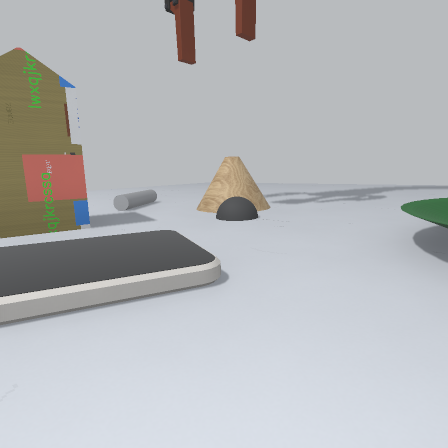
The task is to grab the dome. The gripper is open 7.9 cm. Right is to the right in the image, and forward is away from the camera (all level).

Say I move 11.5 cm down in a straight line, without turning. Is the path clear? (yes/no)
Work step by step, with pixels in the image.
Path of the gripper's tip: (213, 50) to (217, 165)
Height above the table: 16.1 cm to 4.6 cm
Nothing is in the way.
Answer: yes
